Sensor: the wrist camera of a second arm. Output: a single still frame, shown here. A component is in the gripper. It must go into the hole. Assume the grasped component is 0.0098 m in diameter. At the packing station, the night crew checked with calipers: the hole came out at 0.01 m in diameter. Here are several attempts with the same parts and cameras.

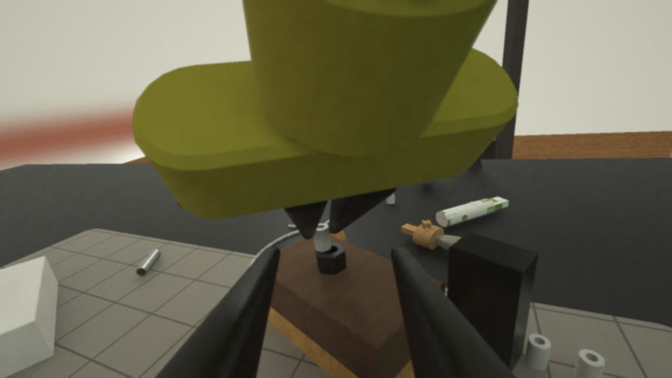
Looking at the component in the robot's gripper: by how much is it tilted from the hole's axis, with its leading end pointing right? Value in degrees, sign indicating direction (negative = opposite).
0
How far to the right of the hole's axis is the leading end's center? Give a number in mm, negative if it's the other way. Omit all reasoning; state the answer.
-4.0
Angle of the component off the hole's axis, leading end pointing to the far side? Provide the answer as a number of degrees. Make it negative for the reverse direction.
0

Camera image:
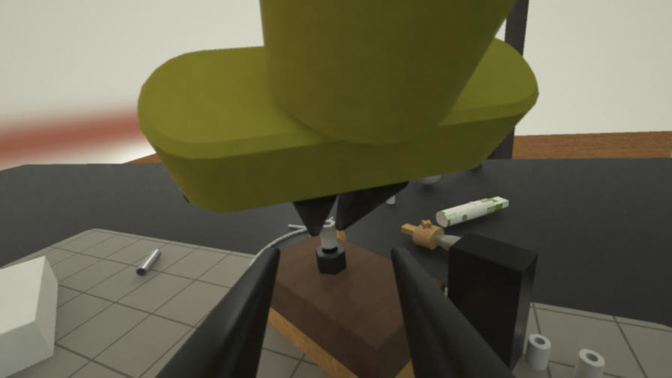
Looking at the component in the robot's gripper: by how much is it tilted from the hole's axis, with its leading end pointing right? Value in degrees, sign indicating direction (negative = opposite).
0
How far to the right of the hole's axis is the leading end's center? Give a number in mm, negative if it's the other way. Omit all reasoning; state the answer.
0.0
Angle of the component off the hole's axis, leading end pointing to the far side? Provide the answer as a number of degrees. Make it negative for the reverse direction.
0

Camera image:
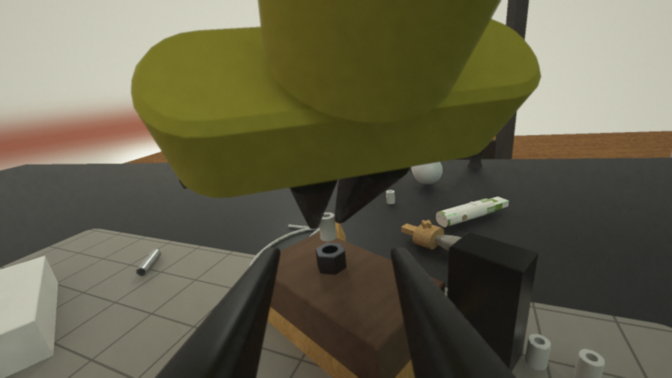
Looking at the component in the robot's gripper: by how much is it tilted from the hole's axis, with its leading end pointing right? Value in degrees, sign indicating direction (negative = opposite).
0
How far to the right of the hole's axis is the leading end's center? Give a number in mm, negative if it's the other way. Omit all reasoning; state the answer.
0.0
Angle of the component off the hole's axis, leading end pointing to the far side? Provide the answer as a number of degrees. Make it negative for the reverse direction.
0

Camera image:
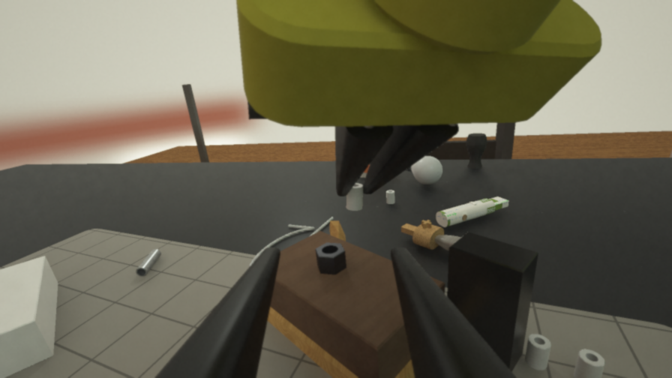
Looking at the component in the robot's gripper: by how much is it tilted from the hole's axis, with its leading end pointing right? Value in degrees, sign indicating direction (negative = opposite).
-6
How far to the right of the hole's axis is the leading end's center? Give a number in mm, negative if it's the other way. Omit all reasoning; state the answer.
17.1
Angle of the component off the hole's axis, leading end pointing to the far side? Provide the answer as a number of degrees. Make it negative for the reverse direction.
-1

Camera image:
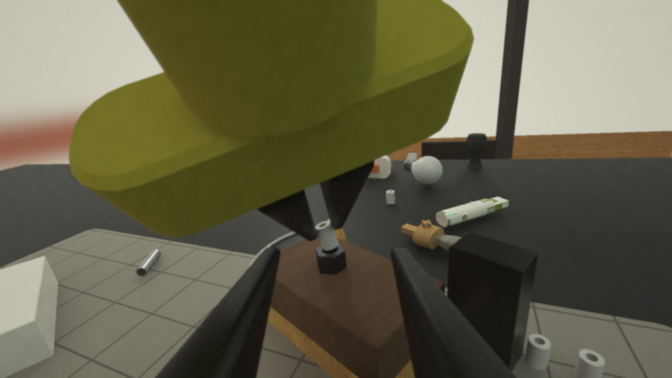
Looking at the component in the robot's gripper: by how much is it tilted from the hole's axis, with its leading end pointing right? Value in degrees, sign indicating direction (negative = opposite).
14
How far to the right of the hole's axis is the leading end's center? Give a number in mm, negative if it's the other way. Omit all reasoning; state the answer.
0.7
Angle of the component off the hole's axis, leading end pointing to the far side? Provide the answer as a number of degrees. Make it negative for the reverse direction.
-2

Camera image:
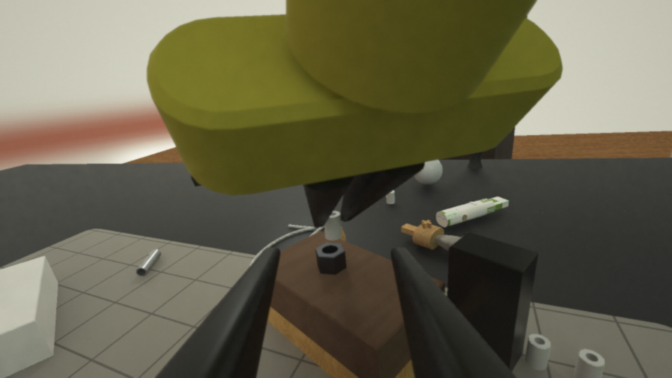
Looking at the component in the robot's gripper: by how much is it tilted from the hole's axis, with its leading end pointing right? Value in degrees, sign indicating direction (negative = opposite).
-2
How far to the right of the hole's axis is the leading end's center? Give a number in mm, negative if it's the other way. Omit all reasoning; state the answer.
3.0
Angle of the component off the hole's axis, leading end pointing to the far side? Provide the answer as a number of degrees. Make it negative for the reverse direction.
-1

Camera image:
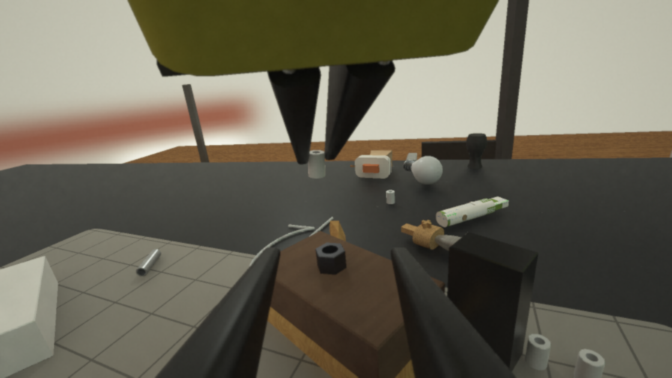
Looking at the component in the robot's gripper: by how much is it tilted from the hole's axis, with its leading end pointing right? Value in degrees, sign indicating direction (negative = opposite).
-5
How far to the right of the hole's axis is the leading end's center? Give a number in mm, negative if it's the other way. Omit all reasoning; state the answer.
-2.9
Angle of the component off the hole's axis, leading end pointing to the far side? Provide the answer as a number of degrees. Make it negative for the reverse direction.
2

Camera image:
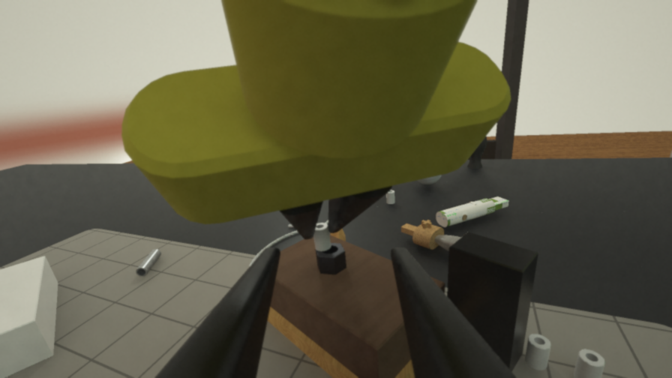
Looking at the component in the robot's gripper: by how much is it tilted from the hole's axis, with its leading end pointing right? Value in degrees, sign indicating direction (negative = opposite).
2
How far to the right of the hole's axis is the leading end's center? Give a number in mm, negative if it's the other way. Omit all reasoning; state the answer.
-3.9
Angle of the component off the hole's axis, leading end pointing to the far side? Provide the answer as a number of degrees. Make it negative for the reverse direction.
0
